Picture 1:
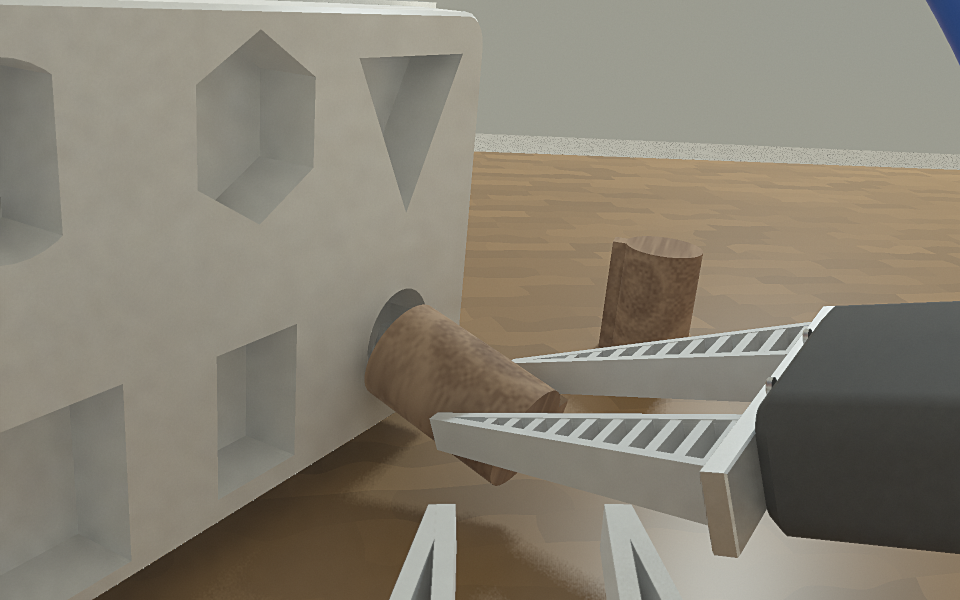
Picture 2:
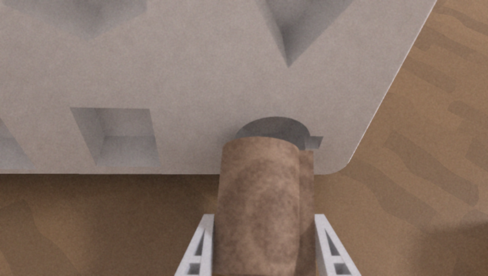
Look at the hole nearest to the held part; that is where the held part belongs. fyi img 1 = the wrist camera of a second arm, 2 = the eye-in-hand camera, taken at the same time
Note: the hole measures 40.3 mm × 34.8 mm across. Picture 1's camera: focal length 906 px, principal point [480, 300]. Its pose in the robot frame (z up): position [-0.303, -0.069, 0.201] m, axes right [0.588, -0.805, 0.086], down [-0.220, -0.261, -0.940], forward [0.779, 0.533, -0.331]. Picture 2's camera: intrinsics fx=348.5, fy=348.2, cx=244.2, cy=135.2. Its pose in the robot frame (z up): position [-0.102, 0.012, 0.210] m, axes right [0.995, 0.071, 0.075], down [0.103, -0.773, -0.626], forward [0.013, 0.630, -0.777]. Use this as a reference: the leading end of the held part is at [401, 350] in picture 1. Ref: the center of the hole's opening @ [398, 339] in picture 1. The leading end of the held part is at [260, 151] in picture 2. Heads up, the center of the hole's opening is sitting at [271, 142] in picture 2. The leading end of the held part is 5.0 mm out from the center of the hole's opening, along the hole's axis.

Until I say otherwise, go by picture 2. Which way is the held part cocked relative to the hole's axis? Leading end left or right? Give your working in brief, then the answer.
Leading end at [260, 151]
30 mm back along its center line: [257, 220]
If it were straight, that would be at [266, 213]
The difference has a component of 9.6 px left
At about 2.5 px/mm, that's 9.6 / 2.5 = 3.8 mm
Its back end leans asin(3.8 / 30) = 7° that way, so its leading end points right
=> Right
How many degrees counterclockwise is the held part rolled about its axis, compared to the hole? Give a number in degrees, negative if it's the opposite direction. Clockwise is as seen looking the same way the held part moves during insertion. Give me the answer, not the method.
4
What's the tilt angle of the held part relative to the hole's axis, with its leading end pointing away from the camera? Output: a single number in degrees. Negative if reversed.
-15
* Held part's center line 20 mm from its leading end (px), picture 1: [448, 383]
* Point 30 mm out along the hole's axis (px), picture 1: [476, 363]
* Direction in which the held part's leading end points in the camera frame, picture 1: [-0.77, -0.50, 0.40]
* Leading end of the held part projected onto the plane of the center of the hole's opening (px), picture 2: [259, 142]
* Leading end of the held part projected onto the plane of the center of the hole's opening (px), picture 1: [388, 346]
